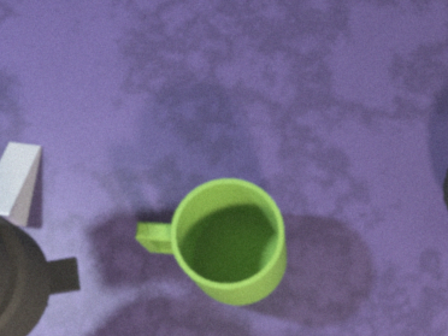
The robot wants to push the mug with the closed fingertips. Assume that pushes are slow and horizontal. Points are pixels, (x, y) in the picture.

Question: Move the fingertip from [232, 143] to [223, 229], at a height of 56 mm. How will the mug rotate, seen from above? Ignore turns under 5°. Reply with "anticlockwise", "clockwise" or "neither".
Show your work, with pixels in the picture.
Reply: In the picture, it goes mostly down.
The center of mass is at [226, 247]. Projected to the push's height, it's at [222, 240].
The push's line passes through the center of mass.
Pushing down, through the center of mass, slides it with almost no turn.
Answer: neither
